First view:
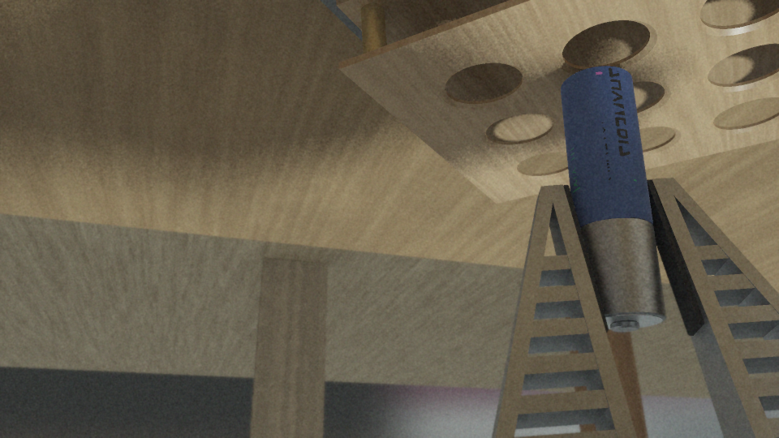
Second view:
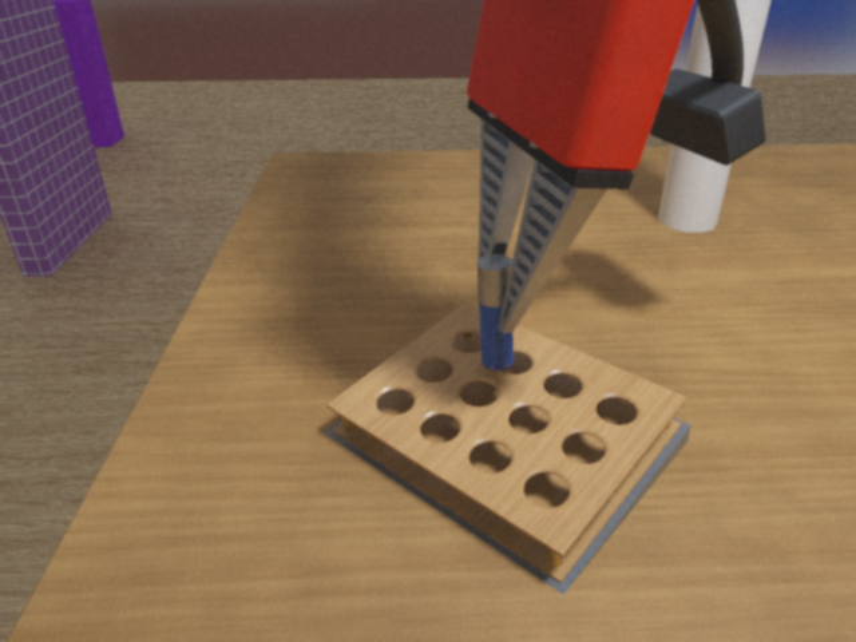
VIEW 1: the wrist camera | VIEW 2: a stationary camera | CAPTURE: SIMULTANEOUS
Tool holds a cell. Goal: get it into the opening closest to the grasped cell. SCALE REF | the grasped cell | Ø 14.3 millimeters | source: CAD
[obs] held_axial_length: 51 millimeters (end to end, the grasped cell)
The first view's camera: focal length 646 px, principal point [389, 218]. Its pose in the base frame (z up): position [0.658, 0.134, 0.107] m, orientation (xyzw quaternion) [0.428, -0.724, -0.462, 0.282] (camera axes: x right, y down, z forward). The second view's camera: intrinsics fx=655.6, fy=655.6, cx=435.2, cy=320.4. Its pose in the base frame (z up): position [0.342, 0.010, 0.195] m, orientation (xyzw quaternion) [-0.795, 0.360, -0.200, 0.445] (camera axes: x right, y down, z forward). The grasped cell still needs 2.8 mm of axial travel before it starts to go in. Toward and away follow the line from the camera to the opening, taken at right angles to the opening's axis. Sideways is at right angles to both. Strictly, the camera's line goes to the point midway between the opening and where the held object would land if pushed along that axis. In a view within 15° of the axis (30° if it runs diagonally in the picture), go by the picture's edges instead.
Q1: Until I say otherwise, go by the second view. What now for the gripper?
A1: Swing the cell's back end 4 degrees to the near side, pivoting on its tip. Shift the cell 7 mm right and 3 mm to the far side. Then slide it straight in.
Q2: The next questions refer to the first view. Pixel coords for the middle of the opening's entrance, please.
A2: [606, 49]
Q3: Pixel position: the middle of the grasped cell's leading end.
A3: [595, 84]
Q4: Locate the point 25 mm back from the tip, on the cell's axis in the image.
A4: [609, 195]
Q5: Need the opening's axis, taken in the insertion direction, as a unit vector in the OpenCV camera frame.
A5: [-0.06, -0.94, 0.33]
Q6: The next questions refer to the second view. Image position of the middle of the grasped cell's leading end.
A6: [497, 361]
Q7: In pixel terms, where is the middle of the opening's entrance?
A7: [514, 361]
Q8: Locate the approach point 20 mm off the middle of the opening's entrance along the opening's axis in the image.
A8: [514, 325]
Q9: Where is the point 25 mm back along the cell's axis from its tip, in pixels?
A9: [496, 313]
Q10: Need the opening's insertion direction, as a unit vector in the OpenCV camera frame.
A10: [0.07, 0.81, 0.59]
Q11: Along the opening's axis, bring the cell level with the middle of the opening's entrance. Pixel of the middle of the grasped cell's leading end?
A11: [497, 366]
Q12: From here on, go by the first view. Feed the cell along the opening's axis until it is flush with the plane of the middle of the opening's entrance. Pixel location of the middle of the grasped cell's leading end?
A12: [593, 72]
